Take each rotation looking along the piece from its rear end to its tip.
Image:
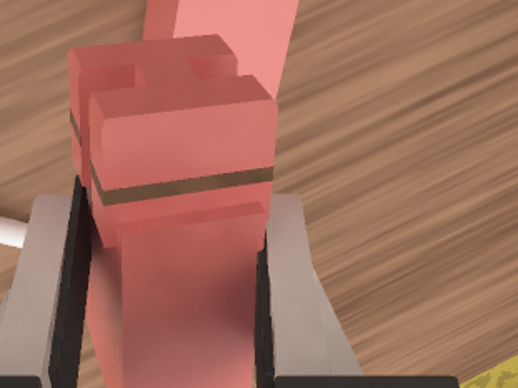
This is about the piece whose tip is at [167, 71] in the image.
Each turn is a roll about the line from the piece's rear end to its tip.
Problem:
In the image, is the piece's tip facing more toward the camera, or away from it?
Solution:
toward
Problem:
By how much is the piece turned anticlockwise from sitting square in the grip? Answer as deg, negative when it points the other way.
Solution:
-18.1
